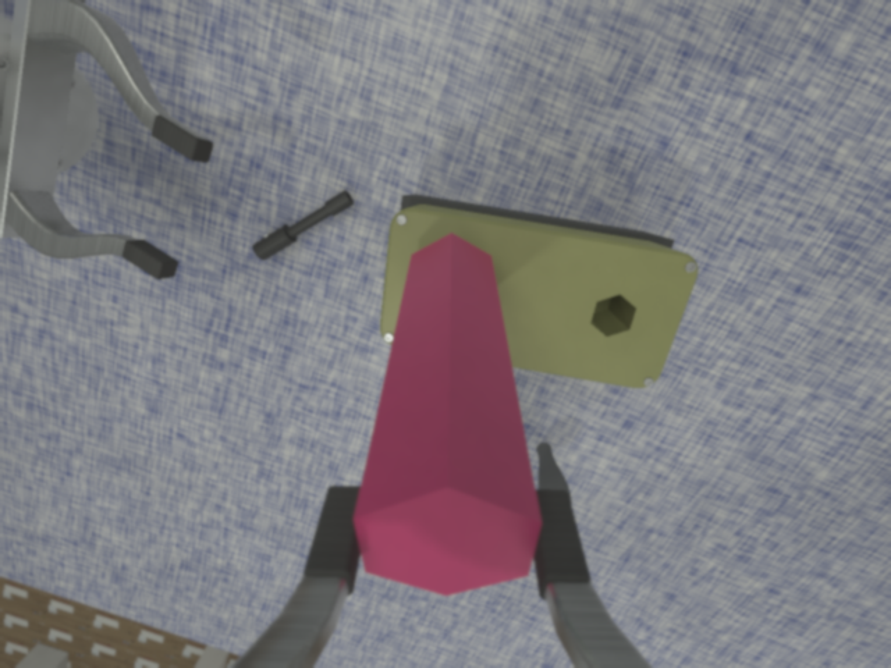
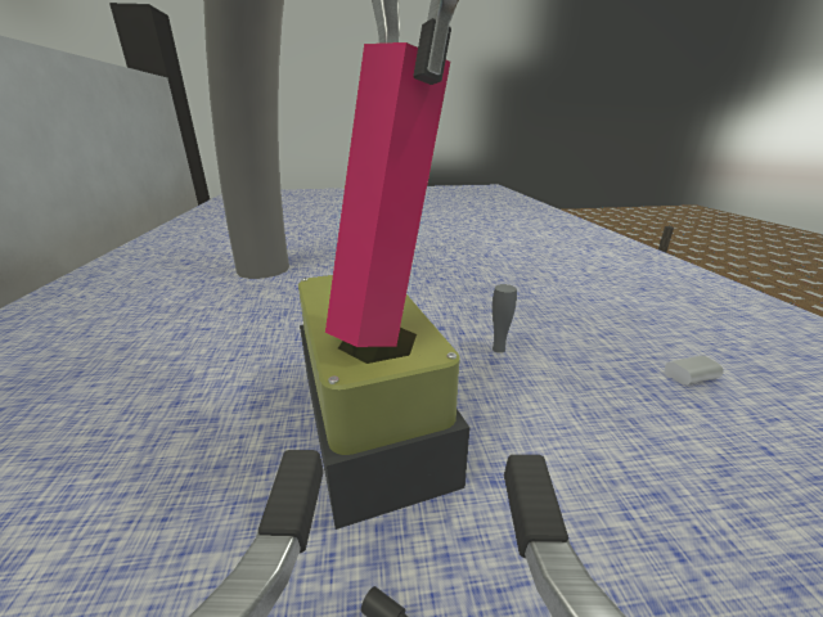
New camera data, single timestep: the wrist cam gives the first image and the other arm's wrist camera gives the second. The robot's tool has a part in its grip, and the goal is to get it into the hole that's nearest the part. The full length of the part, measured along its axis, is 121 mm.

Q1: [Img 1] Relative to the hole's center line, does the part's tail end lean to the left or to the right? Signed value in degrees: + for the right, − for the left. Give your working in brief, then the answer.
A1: Tip at (451, 275)
50 mm back along its center line: (450, 341)
If it were straight, that would be at (440, 307)
The difference has a component of 9.2 px to the right
At about 3.0 px/mm, that's 9.2 / 3.0 = 3.1 mm
Its tail end leans asin(3.1 / 50) = 4° that way, so its tip points to the left
=> +4
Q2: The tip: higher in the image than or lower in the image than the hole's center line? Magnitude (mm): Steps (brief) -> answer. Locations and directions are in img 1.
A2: Tip at (451, 275), hole at (451, 288)
Gap along the axis ≈ 6.8 mm
Pushed straight in, it lands at (452, 272)
Its miss has a component of 15.9 px toward the top of the picture
Scale that way ≈ 2.14 px/mm
Offset = 15.9 / 2.14 = 7.4 mm
=> 7.4 mm higher
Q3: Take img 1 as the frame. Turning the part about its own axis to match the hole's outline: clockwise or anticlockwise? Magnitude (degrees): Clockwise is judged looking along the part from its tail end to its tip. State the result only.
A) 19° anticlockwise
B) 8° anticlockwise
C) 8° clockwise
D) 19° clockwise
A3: C
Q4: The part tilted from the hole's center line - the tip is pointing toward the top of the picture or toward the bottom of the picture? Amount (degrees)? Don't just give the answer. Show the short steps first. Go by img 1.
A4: Tip at (451, 275)
50 mm back along its center line: (450, 341)
If it were straight, that would be at (440, 307)
The difference has a component of 35.3 px toward the bottom of the picture
At about 2.85 px/mm, that's 35.3 / 2.85 = 12.4 mm
Its tail end leans asin(12.4 / 50) = 14° that way, so its tip points toward the top of the picture
=> 14° up
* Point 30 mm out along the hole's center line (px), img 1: (445, 306)
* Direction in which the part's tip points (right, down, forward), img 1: [0.02, -0.56, 0.83]
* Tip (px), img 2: (364, 332)
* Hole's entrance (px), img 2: (378, 341)
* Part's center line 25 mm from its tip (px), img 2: (371, 284)
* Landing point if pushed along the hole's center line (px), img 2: (364, 344)
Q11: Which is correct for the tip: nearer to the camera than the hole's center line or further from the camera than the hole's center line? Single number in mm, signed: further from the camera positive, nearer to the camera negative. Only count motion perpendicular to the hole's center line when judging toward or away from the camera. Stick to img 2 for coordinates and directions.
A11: -2.3
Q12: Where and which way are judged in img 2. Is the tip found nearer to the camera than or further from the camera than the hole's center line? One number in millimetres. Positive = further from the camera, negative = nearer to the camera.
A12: -2.3
